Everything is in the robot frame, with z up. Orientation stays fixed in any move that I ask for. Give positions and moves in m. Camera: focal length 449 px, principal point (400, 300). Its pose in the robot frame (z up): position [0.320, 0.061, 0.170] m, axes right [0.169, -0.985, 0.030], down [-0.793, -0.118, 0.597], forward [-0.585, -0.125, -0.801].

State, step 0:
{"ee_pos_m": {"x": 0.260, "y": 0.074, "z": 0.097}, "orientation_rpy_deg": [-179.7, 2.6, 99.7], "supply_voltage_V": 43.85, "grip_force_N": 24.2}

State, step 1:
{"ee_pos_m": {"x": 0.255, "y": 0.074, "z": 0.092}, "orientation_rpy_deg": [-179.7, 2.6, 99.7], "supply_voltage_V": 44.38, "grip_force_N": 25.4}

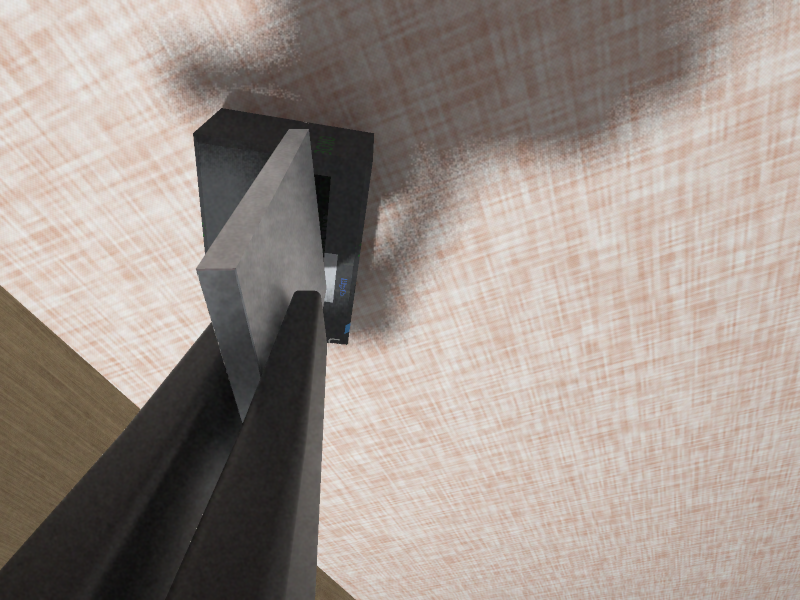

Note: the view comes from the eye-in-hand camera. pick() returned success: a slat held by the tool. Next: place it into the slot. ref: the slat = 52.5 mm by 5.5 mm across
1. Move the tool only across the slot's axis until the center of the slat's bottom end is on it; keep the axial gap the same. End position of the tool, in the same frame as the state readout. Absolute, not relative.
{"x": 0.238, "y": 0.072, "z": 0.092}
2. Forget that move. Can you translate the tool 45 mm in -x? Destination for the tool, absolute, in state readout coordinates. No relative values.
{"x": 0.210, "y": 0.074, "z": 0.092}
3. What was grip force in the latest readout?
25.4 N
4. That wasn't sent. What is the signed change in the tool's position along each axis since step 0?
{"x": -0.005, "y": 0.000, "z": -0.005}
